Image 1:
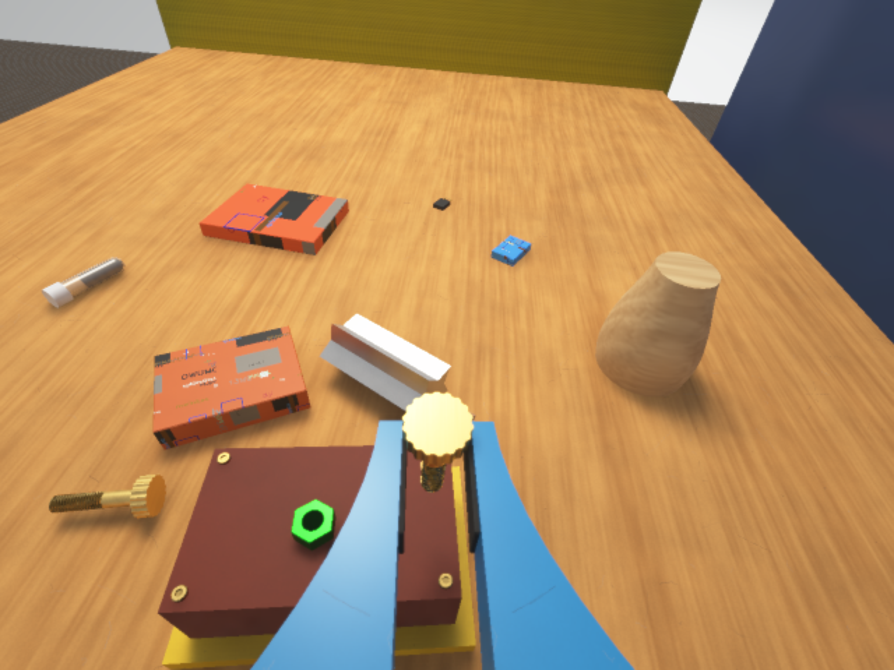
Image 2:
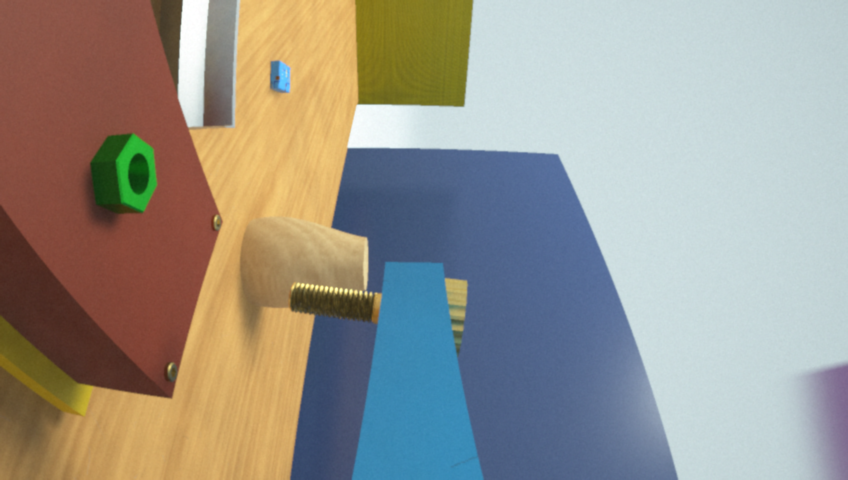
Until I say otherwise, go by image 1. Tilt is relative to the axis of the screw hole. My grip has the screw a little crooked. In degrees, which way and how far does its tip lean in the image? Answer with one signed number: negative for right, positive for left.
-2°
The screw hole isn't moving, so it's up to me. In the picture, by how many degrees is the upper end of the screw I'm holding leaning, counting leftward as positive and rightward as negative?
2°
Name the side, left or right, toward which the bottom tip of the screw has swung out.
right
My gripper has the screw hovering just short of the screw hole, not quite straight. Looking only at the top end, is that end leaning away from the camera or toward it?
Toward the camera.
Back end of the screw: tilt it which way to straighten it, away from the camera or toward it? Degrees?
Away from the camera, 7°
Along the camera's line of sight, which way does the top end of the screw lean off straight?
Toward the camera
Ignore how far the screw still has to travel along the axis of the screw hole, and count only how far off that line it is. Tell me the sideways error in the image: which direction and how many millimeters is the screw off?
Right, 43.2 mm
